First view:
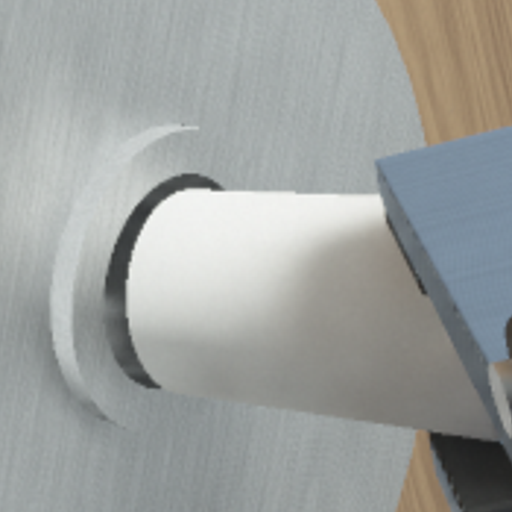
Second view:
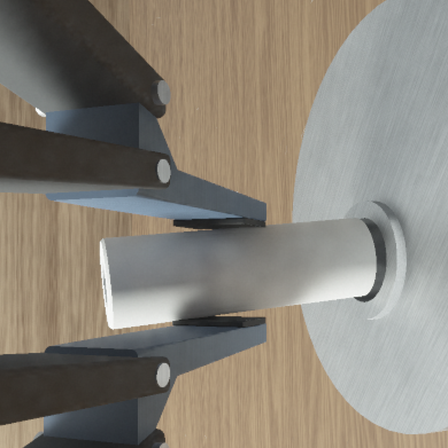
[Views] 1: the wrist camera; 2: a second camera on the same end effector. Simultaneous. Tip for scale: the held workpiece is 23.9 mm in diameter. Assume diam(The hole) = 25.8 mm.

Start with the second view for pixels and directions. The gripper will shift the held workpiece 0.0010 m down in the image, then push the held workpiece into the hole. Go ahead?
No. Tilt the held workpiece's rear end 6 degrees up in the image and 5 degrees toward the camera, pivoting on its tip. Then make that move, and push it straight in.
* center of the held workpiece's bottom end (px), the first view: (191, 291)
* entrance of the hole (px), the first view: (177, 281)
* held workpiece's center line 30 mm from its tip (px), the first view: (422, 312)
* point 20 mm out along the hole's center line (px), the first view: (318, 319)
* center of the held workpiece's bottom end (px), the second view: (357, 256)
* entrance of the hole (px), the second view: (362, 260)
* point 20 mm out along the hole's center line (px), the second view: (304, 259)
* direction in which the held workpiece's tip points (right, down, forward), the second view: [0.92, -0.10, 0.37]
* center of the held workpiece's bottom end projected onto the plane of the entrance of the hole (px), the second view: (362, 256)
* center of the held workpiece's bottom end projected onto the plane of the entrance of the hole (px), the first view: (179, 288)
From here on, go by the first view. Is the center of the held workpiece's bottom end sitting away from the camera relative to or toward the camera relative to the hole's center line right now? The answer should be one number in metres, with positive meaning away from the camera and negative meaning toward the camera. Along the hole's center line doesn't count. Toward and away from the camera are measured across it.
0.0007
